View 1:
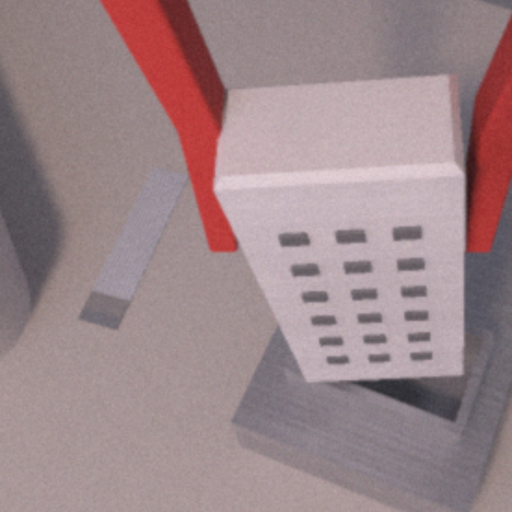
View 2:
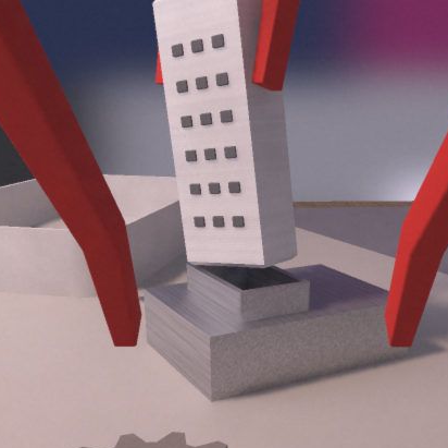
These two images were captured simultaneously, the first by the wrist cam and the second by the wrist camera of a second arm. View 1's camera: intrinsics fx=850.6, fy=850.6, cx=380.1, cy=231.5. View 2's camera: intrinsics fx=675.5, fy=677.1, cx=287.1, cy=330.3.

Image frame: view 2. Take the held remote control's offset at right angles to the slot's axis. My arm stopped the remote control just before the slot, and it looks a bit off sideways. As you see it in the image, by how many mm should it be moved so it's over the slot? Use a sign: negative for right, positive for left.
-1.2 mm
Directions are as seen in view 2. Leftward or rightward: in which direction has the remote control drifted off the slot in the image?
Leftward
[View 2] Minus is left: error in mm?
-1.2 mm
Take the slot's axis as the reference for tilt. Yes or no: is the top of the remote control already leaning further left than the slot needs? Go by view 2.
yes
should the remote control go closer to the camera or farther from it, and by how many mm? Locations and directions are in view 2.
closer to the camera, 1.5 mm
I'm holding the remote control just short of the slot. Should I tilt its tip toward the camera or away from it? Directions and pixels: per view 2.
Away from the camera.
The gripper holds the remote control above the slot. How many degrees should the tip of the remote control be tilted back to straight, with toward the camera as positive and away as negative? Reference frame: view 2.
-4°
